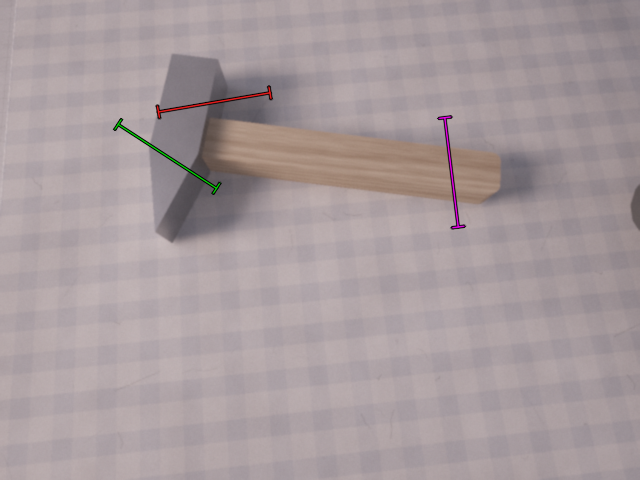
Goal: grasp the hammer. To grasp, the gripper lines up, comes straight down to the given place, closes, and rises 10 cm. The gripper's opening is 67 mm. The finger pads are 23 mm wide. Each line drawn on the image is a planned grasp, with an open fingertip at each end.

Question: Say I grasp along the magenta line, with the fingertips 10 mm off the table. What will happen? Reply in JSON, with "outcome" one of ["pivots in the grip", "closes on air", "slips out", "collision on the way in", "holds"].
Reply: {"outcome": "pivots in the grip"}
